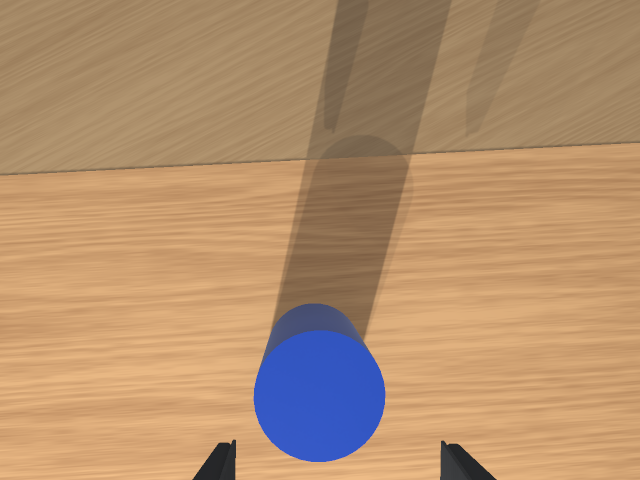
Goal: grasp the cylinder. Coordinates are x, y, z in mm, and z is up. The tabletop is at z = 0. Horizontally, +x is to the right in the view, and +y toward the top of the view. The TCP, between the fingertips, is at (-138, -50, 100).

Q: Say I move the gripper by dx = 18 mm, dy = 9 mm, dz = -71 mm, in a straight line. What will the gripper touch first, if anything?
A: The cylinder

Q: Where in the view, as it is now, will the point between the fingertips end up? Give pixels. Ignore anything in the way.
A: (373, 363)

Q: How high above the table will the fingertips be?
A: 29 mm

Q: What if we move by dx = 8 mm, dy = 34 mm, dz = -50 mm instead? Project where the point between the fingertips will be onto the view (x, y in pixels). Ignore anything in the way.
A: (350, 302)

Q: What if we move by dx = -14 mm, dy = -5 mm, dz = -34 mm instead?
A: (283, 441)

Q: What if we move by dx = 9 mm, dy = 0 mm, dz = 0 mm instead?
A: (376, 474)

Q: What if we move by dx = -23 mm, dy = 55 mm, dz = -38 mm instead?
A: (254, 241)

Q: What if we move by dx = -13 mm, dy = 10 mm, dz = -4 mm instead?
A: (284, 425)

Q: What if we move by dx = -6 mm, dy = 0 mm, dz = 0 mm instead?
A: (314, 475)
